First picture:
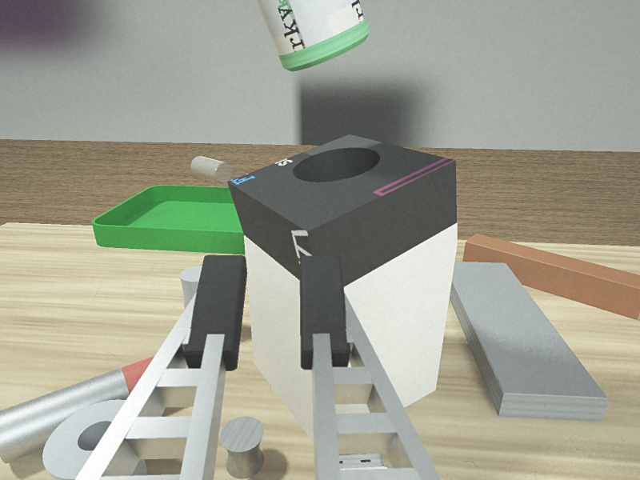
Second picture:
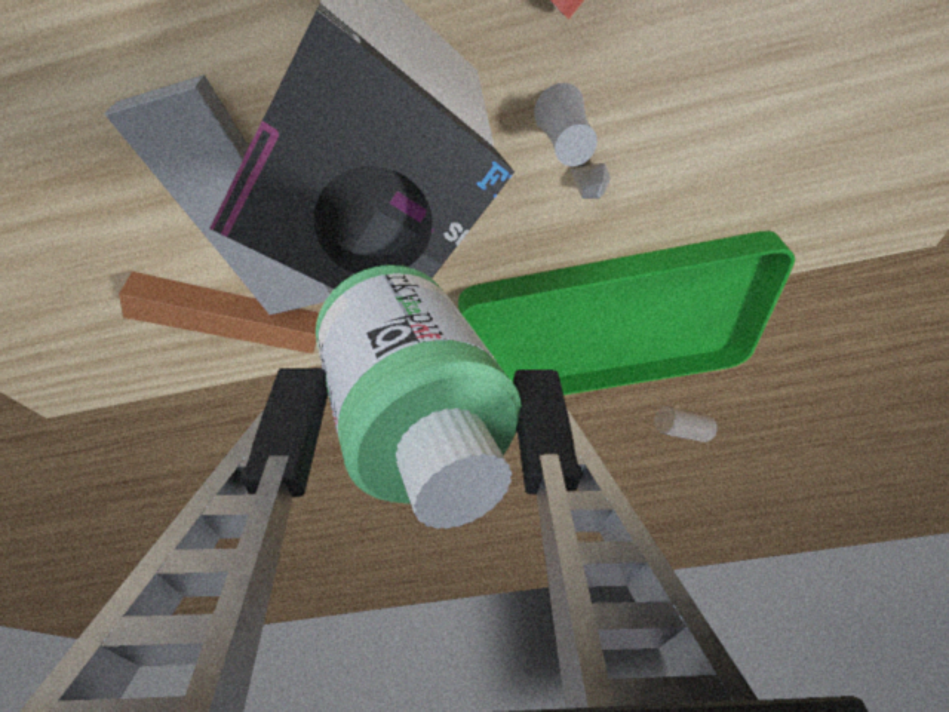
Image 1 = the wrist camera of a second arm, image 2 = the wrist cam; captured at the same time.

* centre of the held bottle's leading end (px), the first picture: [327, 54]
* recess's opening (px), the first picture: [335, 163]
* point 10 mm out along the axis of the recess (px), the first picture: [332, 140]
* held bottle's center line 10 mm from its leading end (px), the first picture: [318, 27]
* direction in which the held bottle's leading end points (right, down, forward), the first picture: [0.36, 0.79, 0.49]
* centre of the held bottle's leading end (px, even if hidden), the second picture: [385, 325]
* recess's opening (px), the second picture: [374, 225]
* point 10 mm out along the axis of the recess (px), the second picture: [376, 239]
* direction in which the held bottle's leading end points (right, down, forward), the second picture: [-0.38, -0.54, 0.75]
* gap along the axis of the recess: 42 mm
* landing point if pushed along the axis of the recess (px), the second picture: [376, 252]
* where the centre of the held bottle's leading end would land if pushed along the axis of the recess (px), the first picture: [343, 155]
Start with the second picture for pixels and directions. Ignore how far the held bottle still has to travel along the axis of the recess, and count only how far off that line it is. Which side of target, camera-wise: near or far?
Far.
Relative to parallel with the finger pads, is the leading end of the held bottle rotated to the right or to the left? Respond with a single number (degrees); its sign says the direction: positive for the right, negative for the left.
-19
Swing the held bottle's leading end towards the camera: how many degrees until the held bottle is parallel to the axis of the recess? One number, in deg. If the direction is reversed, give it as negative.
+5
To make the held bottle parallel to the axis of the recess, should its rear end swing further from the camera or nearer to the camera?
further
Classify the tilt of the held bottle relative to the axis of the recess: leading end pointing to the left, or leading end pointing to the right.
left
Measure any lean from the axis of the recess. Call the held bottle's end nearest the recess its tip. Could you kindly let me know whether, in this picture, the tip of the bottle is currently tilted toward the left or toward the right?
The tip is tilted toward the left.
